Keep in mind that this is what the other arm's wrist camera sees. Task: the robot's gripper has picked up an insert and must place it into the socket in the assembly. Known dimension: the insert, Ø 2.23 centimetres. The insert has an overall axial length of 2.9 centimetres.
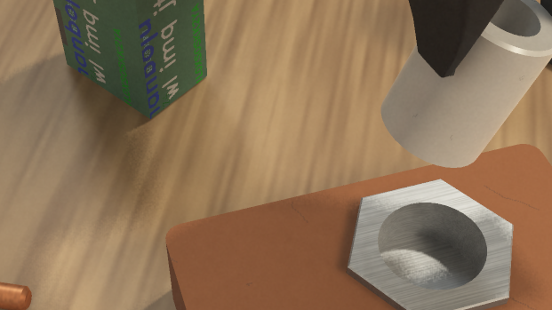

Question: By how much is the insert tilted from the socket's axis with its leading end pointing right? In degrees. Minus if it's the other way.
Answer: -16
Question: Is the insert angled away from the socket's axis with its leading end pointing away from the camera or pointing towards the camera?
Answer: towards
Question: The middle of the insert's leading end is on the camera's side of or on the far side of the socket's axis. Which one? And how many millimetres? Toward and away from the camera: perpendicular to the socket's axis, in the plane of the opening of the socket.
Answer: far side, 7 mm
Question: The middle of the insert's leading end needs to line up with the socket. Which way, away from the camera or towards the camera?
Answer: towards
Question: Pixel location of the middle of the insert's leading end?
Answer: (431, 127)
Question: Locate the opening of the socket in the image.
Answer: (432, 244)
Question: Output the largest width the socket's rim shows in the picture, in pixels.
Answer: 111 px
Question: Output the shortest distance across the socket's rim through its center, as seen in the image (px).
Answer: 85 px
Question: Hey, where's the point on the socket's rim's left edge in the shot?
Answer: (379, 230)
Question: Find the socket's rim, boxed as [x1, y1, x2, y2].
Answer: [377, 202, 487, 289]
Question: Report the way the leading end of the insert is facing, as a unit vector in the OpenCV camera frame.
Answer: [-0.31, 0.62, 0.72]
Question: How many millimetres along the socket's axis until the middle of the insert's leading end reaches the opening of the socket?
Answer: 29 mm
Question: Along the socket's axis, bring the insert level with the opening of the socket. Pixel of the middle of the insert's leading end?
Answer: (409, 214)
